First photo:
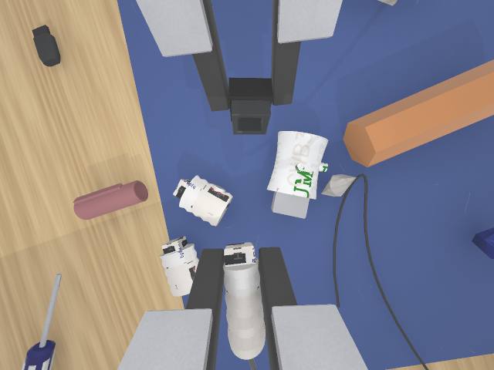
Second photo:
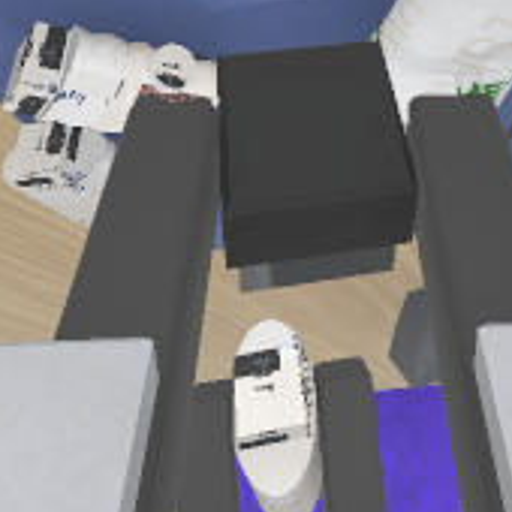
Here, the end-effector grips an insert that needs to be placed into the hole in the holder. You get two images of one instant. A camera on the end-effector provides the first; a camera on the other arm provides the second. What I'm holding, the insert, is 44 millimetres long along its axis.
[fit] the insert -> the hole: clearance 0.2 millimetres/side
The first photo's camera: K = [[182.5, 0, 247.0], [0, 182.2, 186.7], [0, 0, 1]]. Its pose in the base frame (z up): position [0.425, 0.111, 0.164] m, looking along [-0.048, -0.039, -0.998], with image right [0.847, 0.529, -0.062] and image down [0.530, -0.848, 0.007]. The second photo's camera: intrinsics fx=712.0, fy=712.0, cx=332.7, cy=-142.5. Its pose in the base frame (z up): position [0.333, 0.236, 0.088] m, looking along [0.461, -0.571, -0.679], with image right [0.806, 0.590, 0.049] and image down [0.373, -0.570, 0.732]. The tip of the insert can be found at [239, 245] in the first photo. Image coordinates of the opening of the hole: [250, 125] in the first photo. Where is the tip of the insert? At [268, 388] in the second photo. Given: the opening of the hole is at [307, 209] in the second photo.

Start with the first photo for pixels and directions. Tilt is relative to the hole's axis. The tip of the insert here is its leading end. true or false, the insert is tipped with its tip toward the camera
true
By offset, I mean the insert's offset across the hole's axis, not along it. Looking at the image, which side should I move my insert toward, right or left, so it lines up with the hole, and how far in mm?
Right, 7 mm
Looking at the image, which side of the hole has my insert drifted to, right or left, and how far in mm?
Left, 7 mm
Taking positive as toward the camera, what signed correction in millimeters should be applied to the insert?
+2 mm
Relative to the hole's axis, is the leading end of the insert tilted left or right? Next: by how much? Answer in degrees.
5.0 degrees left
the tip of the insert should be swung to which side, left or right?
right
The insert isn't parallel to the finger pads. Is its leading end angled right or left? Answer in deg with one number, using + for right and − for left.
-4.8
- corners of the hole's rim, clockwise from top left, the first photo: [237, 118], [264, 118], [261, 132], [238, 132]
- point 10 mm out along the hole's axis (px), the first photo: [250, 140]
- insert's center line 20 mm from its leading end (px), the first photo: [242, 285]
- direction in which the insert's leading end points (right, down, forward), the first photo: [-0.10, -0.98, 0.16]
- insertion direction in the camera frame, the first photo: [-0.01, -0.98, 0.22]
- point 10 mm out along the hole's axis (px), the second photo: [307, 243]
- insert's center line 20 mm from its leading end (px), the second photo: [277, 417]
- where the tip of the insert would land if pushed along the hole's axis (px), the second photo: [260, 204]
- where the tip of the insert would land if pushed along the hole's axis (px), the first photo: [238, 127]
